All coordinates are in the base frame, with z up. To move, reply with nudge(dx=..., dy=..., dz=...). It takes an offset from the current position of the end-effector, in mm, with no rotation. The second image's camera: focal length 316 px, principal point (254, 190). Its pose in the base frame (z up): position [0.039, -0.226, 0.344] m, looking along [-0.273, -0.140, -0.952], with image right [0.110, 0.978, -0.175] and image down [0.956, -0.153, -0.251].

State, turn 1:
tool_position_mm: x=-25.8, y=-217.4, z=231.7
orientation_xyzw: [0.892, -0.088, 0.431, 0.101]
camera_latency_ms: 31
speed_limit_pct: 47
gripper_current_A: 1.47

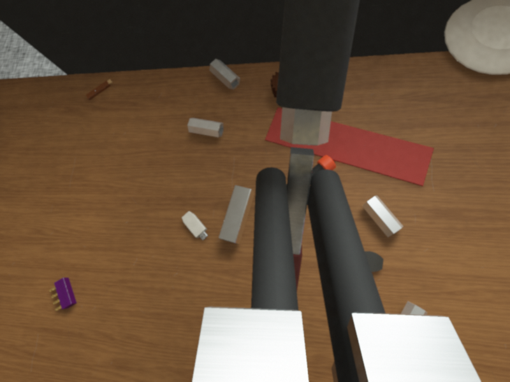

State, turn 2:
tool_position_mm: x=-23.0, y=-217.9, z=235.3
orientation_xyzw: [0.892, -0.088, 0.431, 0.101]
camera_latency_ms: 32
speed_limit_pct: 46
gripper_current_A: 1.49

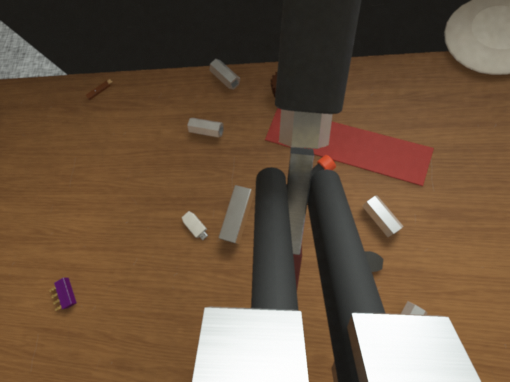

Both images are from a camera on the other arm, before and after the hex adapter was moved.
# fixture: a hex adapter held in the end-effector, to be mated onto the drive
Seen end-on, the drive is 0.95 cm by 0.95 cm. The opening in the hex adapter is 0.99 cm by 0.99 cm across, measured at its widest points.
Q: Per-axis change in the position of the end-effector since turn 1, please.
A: x=2.8, y=-0.5, z=3.6
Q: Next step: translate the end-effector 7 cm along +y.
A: nudge(dx=0.0, dy=70.0, dz=0.0)
